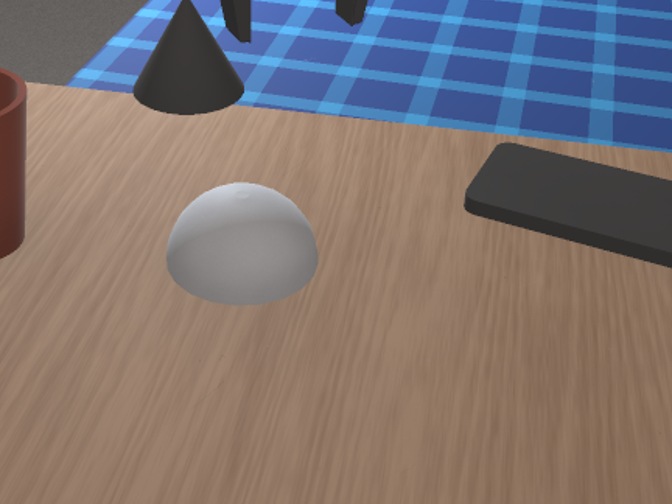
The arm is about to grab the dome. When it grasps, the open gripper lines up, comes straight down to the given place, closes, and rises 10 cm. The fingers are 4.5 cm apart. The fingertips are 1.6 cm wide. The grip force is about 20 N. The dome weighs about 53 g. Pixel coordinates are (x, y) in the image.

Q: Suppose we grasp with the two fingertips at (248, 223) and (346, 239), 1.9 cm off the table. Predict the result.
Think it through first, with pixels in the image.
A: Way in: a finger hits the dome at (246, 198).
Answer: A finger hits the dome on the way in.
